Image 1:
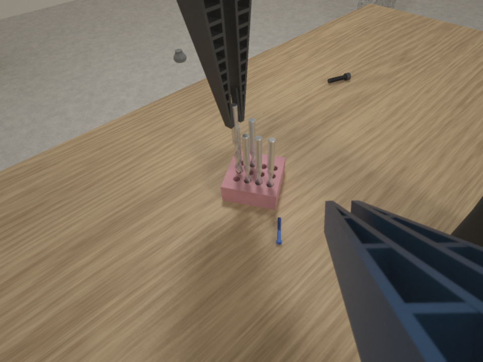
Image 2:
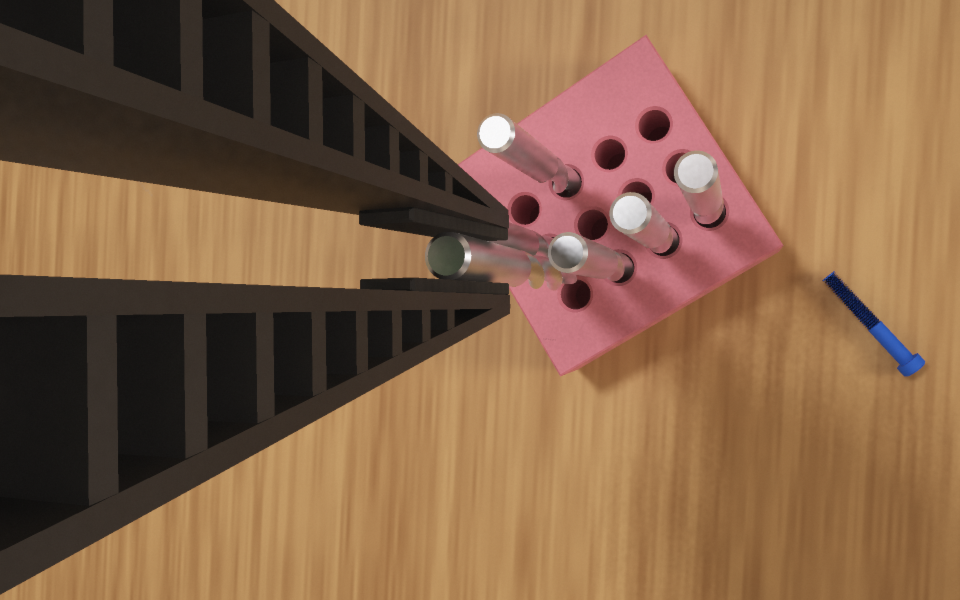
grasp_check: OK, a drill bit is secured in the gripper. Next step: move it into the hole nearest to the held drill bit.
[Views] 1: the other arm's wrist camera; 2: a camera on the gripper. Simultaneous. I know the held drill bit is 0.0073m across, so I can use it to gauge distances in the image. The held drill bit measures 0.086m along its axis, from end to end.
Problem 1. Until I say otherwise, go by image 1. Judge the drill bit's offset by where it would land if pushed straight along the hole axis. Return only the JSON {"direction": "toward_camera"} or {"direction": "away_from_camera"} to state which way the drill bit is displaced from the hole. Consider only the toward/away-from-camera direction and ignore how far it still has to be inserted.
{"direction": "away_from_camera"}

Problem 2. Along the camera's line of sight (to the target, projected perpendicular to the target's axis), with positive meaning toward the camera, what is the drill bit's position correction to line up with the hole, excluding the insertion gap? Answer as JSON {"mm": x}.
{"mm": 3.7}

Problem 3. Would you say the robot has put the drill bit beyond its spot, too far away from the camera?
Yes

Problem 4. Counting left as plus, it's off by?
-2.4 mm

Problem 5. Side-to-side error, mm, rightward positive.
2.4 mm
